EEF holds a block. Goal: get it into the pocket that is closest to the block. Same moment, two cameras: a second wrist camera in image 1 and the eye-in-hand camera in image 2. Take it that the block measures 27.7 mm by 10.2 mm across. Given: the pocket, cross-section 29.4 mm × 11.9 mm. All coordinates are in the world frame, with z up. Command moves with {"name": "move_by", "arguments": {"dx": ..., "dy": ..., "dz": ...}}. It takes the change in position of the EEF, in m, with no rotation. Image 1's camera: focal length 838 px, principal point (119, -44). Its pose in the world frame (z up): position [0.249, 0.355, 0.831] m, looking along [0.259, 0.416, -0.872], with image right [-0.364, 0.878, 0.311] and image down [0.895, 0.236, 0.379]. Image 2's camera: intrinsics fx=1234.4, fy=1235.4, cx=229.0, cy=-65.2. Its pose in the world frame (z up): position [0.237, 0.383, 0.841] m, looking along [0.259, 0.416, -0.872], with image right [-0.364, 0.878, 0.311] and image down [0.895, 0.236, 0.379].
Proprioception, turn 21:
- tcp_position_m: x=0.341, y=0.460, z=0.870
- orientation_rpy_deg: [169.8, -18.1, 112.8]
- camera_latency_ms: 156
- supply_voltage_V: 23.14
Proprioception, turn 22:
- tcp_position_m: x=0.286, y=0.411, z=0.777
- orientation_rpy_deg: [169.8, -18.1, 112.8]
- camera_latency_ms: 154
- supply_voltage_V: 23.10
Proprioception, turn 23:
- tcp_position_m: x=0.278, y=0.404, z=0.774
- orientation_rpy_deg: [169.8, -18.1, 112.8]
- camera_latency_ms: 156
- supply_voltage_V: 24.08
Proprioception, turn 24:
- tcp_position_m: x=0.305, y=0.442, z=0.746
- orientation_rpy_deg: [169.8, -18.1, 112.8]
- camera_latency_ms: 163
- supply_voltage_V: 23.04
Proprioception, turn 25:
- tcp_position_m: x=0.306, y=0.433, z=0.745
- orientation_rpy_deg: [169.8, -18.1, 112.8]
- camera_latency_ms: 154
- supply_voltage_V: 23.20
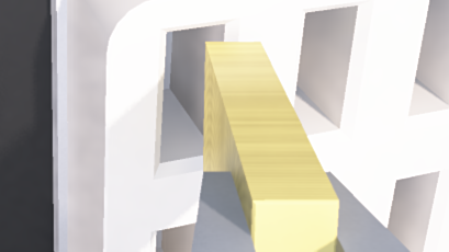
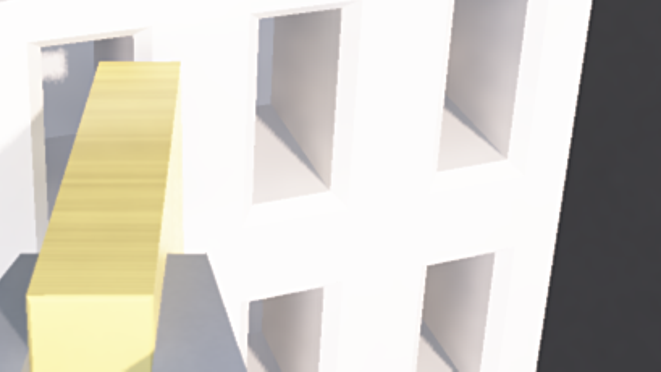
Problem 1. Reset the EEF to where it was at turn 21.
{"name": "move_by", "arguments": {"dx": 0.035, "dy": 0.027, "dz": 0.125}}
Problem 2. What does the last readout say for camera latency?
154 ms
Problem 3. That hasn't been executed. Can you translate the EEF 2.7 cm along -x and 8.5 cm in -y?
{"name": "move_by", "arguments": {"dx": -0.027, "dy": -0.085, "dz": 0.000}}
